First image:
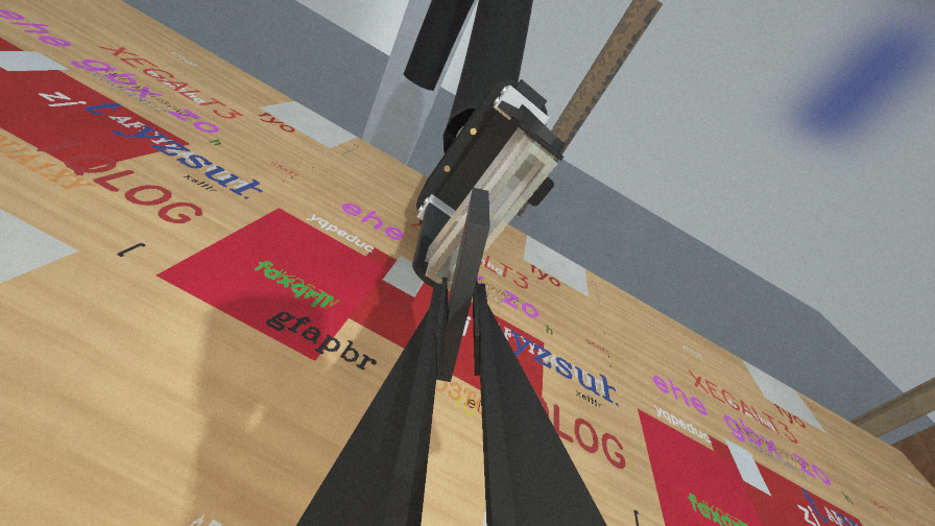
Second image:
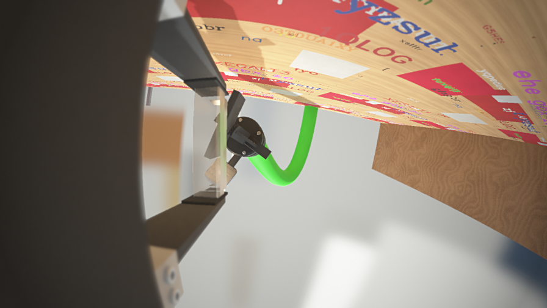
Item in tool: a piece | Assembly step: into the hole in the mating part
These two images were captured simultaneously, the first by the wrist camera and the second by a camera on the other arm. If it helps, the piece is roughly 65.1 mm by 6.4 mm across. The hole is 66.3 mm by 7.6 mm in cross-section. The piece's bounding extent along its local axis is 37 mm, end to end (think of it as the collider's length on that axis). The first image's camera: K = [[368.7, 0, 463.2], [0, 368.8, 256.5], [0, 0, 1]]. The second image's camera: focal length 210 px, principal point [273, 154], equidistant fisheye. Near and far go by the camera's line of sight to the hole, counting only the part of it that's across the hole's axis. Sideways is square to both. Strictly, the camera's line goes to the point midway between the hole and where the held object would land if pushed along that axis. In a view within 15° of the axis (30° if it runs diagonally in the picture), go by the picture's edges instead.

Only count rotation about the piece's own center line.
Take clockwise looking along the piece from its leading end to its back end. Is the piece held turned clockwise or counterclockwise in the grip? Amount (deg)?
Counterclockwise, 12°

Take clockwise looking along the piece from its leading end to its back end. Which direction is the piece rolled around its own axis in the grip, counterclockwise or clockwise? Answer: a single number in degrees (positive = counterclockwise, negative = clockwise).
12

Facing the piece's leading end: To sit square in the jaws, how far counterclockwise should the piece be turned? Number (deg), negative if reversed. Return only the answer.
-12

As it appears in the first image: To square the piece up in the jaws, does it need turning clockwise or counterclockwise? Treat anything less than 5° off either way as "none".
Counterclockwise
